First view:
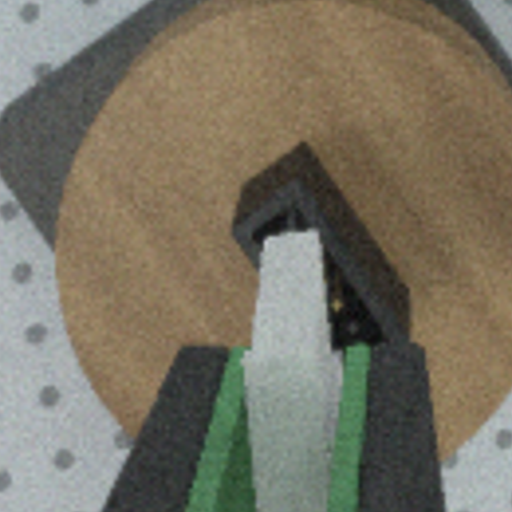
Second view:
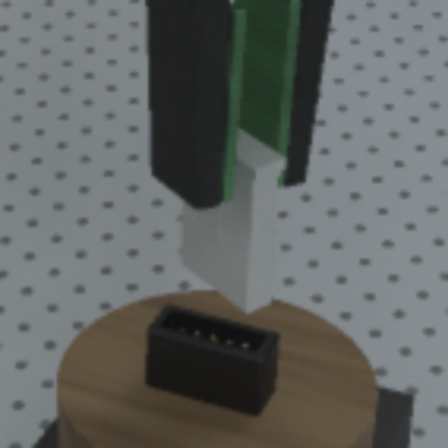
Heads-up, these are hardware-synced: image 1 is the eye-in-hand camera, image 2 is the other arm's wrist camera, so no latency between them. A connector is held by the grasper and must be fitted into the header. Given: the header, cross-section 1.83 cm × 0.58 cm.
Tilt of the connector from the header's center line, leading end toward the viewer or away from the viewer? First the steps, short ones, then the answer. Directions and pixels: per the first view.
Leading end at (300, 324)
20 mm back along its center line: (295, 428)
If it were straight, that would be at (286, 434)
The difference has a component of 7.3 px toward the viewer
At about 11.94 px/mm, that's 7.3 / 11.94 = 0.6 mm
Its back end leans asin(0.6 / 20) = 2° that way, so its leading end points away from the viewer
Final answer: Away
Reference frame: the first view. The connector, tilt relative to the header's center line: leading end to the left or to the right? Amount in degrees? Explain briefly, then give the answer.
Leading end at (300, 324)
20 mm back along its center line: (295, 428)
If it were straight, that would be at (286, 434)
The difference has a component of 8.4 px to the right
At about 11.68 px/mm, that's 8.4 / 11.68 = 0.7 mm
Its back end leans asin(0.7 / 20) = 2° that way, so its leading end points to the left
Final answer: 2° left
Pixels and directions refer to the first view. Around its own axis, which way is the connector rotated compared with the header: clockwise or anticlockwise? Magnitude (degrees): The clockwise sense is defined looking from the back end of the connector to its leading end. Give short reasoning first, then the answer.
Across its leading end, its midline runs from (272, 327) to (327, 320)
Matched to the header, that would run from (277, 341) to (322, 307)
So it's rolled about 29° clockwise
Final answer: 29° clockwise
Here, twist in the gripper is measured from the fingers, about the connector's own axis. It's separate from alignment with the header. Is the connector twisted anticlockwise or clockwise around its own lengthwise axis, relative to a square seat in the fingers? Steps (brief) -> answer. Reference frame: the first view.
Across its leading end, its midline runs from (272, 327) to (327, 320)
Square in the fingers, that would run from (272, 325) to (327, 323)
So it's rolled about 6° anticlockwise
Final answer: Anticlockwise
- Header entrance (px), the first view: (320, 288)
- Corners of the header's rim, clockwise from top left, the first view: (249, 233), (294, 201), (392, 342), (347, 374)
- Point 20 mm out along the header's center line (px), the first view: (310, 385)
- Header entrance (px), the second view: (213, 330)
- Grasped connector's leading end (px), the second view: (225, 283)
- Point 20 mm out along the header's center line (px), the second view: (218, 231)
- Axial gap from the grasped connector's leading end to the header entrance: 9.5 mm
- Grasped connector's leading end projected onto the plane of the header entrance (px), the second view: (223, 330)
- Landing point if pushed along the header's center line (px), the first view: (305, 281)
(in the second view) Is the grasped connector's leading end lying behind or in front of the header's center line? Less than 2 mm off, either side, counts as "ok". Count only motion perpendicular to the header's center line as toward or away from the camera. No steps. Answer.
ok
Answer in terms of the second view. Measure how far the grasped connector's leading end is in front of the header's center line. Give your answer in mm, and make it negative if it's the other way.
-0.3
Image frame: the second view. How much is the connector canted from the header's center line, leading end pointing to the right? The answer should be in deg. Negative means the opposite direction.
1
